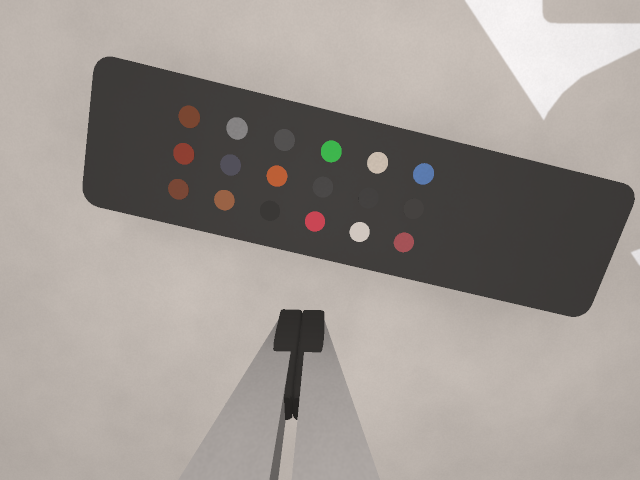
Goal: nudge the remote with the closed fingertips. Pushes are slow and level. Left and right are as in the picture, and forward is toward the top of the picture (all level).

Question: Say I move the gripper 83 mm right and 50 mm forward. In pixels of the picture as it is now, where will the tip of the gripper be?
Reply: (531, 188)

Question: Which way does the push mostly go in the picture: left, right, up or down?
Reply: right

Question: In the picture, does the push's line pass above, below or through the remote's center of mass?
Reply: Below it

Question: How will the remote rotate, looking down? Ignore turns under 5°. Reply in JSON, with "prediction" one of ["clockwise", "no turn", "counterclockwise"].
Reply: {"prediction": "counterclockwise"}

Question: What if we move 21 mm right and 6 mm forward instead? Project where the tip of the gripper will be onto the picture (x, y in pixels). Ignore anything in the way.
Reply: (356, 304)

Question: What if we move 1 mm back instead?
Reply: (302, 321)

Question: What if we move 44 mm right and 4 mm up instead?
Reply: (418, 324)
